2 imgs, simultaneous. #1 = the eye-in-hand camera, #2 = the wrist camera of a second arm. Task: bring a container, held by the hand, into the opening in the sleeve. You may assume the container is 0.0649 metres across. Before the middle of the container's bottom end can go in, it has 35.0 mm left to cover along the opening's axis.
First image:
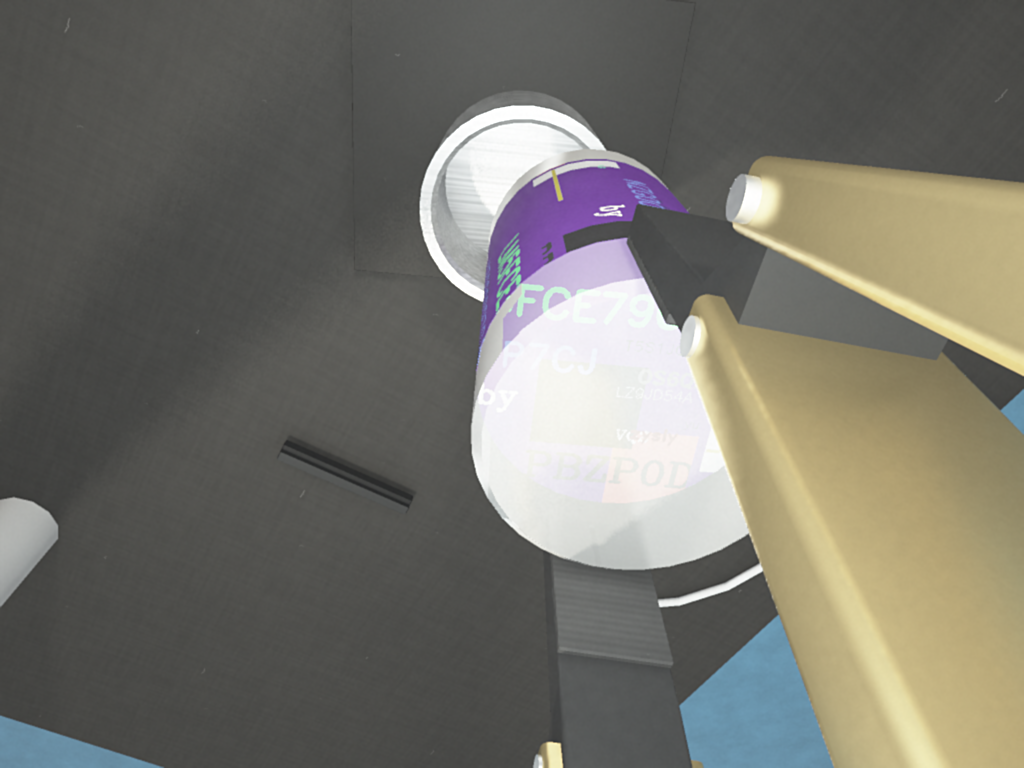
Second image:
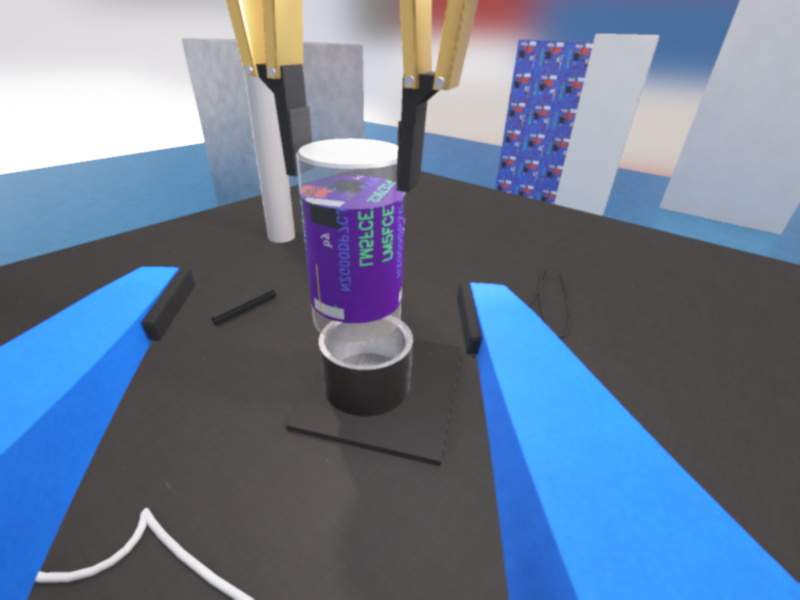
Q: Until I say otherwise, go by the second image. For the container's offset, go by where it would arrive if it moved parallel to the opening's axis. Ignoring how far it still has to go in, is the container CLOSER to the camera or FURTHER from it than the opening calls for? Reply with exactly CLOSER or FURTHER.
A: CLOSER

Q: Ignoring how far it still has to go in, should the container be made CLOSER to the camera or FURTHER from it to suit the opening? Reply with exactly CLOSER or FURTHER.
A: FURTHER

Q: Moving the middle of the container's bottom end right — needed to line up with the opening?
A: yes
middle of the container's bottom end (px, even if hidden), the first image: (584,246)
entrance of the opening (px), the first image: (521,214)
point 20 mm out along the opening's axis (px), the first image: (522,229)
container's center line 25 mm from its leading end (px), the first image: (591,271)
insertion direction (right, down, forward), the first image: [0.00, -0.47, 0.88]
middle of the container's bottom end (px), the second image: (357,317)
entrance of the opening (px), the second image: (366,337)
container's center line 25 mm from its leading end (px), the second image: (356,289)
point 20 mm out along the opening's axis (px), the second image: (365,318)
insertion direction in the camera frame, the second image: [-0.03, 0.84, 0.54]
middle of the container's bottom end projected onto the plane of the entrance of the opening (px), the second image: (358,353)
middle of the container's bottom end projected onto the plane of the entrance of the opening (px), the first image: (575,218)

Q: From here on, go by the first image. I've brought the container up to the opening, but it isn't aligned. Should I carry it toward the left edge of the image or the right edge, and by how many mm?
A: The left edge, 20.1 mm

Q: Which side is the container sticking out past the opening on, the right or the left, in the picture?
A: right
